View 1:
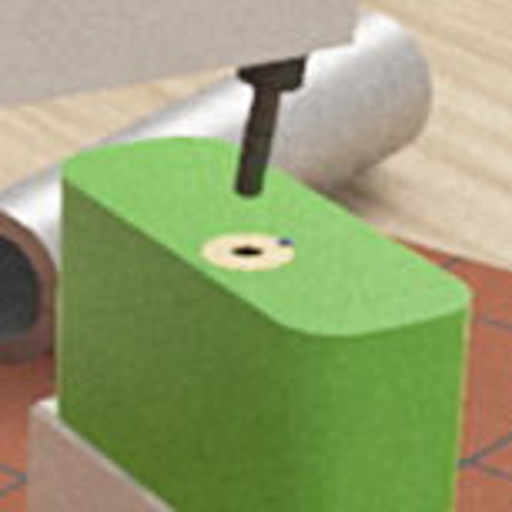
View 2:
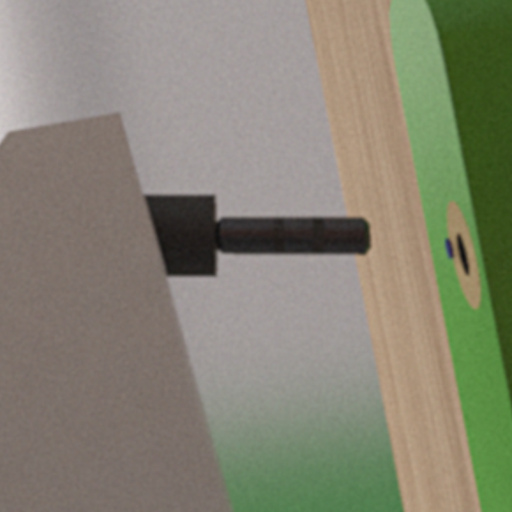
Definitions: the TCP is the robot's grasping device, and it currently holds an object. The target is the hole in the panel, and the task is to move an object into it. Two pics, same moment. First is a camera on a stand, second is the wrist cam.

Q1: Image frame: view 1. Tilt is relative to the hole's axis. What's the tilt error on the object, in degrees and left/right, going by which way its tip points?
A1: 8° left
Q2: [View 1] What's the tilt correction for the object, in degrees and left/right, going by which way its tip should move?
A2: 8° right
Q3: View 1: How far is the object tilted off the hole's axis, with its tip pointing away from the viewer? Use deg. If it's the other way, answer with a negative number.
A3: 6
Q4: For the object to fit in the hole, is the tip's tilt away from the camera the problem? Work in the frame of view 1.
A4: Yes
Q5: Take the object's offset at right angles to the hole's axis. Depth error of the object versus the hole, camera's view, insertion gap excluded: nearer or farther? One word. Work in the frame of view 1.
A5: nearer
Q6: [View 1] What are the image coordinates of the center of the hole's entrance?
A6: [247, 252]
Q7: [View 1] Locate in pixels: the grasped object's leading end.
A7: [246, 194]
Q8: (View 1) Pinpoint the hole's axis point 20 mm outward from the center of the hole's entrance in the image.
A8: [255, 81]
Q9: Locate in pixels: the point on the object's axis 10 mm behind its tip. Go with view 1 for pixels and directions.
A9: [263, 112]
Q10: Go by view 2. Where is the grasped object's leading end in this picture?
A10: [370, 236]
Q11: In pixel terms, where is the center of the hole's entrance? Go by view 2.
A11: [463, 254]
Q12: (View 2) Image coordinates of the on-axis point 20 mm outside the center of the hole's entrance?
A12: [249, 287]
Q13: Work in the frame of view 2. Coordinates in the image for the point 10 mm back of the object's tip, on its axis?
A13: [259, 235]
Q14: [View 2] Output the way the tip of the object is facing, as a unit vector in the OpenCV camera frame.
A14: [0.99, -0.02, -0.15]
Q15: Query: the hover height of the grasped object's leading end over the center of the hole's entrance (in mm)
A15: 8
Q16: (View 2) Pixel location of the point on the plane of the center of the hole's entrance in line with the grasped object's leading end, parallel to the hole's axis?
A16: [462, 221]
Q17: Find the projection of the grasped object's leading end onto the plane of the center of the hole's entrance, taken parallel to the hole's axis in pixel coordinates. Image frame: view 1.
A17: [243, 266]
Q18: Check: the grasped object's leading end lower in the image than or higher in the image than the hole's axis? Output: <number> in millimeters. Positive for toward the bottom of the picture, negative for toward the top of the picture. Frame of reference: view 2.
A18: -3
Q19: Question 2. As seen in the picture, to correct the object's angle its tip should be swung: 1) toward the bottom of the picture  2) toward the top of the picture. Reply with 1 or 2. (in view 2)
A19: 2
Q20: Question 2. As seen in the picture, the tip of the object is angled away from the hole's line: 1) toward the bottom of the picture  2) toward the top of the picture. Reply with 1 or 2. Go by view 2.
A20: 1
